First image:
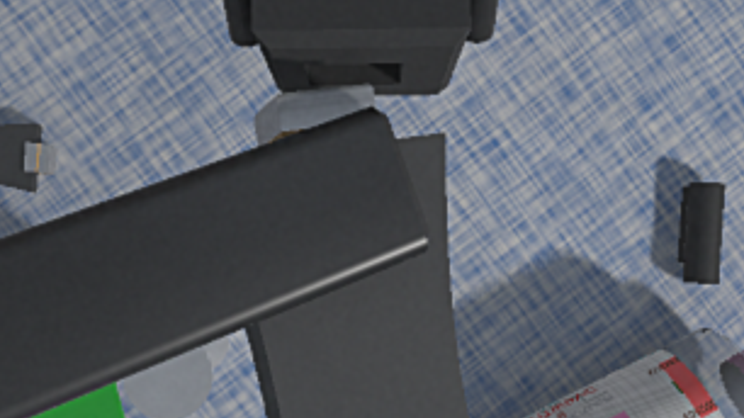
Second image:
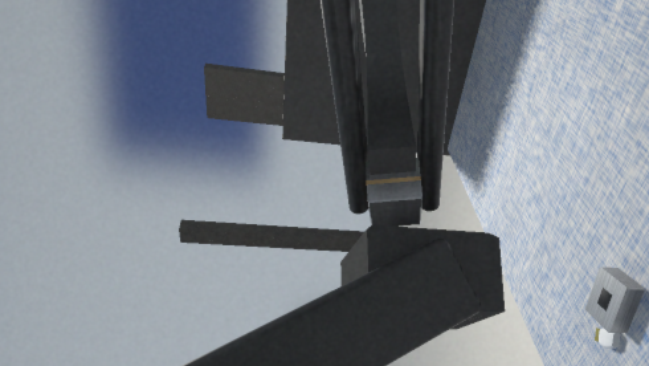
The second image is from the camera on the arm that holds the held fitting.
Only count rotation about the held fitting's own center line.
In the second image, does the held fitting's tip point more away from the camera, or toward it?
Toward
